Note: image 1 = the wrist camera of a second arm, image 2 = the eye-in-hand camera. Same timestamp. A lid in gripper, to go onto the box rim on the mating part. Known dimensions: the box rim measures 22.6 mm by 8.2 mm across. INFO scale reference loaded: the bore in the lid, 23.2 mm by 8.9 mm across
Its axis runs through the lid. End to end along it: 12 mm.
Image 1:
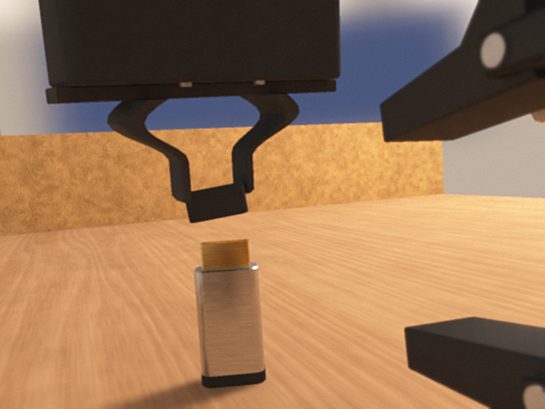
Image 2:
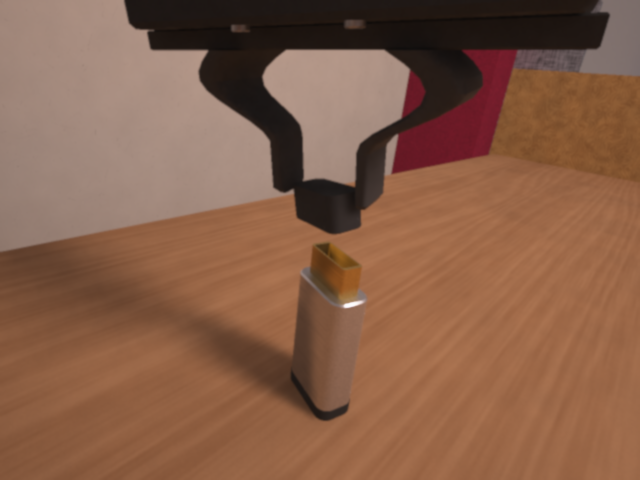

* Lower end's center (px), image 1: (219, 215)
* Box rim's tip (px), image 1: (224, 241)
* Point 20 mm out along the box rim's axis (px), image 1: (221, 199)
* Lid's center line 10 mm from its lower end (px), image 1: (214, 194)
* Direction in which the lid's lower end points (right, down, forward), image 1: [0.18, 0.96, 0.21]
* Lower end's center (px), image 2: (327, 221)
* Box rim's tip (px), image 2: (336, 254)
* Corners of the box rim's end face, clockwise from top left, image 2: (311, 243), (329, 241), (363, 266), (344, 270)
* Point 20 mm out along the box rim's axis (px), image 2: (343, 202)
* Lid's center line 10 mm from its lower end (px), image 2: (325, 193)
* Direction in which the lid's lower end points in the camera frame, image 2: [0.08, 0.93, 0.36]
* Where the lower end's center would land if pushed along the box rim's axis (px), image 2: (323, 254)
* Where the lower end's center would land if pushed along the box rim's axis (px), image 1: (221, 243)
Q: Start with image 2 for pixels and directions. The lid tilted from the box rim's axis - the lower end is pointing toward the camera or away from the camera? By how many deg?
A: 1.4 deg toward
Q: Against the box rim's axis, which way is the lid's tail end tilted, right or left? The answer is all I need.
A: Left
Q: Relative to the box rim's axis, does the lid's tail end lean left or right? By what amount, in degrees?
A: 10.4 deg left
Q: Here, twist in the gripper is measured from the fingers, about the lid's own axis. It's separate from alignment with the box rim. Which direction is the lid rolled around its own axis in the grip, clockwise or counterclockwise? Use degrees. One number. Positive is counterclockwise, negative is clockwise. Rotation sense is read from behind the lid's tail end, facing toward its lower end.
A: -27.9
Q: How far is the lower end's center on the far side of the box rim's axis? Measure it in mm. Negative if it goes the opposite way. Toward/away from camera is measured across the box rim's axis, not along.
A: -2
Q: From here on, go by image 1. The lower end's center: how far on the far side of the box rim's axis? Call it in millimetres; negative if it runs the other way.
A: -5
